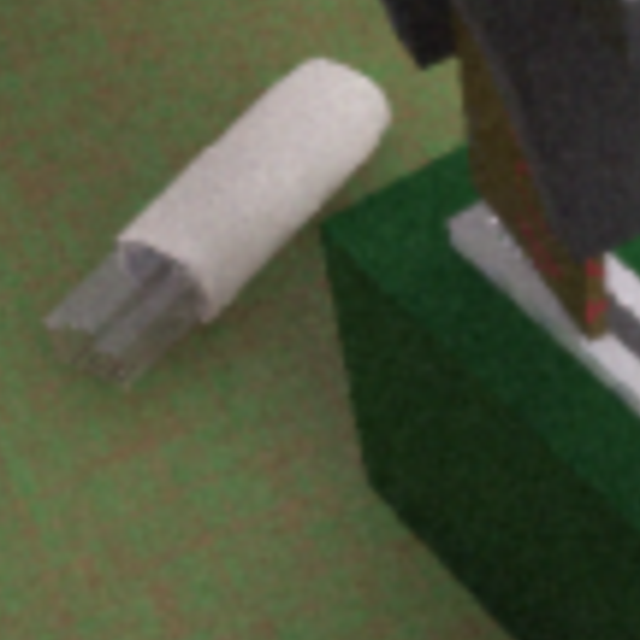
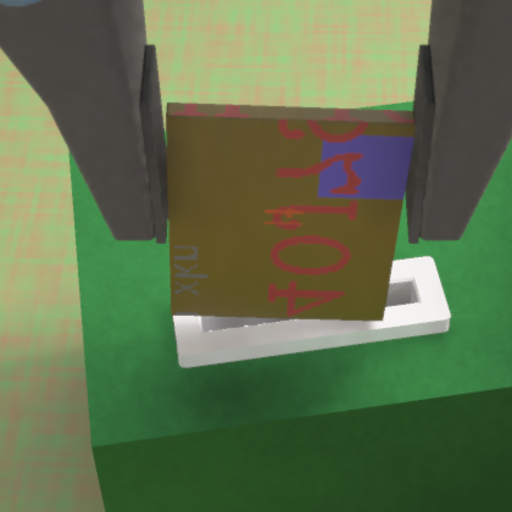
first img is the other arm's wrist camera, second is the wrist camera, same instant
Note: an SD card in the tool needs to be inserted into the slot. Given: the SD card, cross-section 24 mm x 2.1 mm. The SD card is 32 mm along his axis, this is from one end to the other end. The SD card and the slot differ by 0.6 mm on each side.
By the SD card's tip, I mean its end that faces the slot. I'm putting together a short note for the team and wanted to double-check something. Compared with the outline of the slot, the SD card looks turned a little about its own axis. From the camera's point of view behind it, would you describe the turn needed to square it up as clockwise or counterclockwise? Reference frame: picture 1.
Counterclockwise

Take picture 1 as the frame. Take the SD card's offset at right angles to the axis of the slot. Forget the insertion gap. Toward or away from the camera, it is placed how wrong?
Too far away from the camera

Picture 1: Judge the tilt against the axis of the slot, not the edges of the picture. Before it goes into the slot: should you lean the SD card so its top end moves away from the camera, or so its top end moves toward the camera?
away

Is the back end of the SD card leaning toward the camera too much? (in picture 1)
Yes

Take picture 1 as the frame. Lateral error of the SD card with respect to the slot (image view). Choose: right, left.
Left
